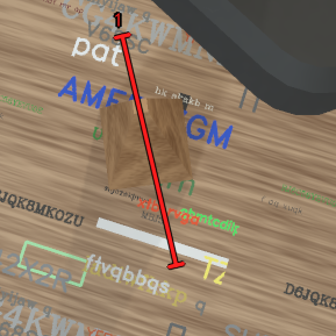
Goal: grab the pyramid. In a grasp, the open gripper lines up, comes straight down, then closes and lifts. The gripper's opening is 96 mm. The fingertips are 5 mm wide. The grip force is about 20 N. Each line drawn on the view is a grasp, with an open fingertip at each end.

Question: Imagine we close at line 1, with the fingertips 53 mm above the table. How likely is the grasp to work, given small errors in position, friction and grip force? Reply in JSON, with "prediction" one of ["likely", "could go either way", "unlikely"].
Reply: {"prediction": "likely"}
